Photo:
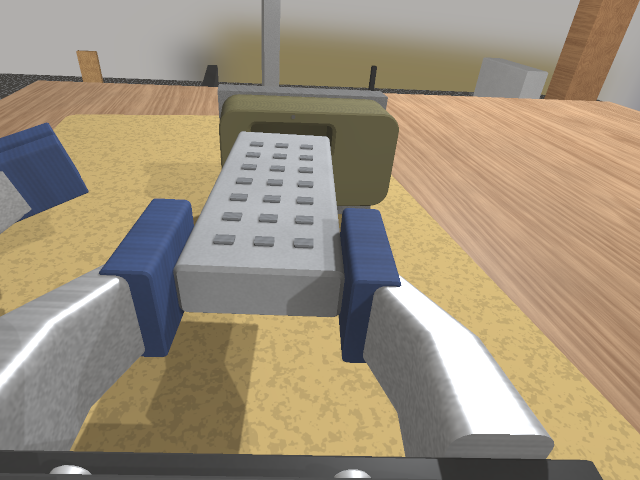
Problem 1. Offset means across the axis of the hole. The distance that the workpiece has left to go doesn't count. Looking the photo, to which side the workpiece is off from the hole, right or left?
Left

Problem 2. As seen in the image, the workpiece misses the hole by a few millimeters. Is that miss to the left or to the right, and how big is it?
To the left, 5 mm

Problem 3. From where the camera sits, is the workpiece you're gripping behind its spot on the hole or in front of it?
In front

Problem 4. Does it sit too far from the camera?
No.

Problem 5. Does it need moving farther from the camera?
Yes.

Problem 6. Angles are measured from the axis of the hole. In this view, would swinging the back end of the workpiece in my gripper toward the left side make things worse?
Yes

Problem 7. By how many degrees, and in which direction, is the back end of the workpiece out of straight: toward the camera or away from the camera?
2°, toward the camera
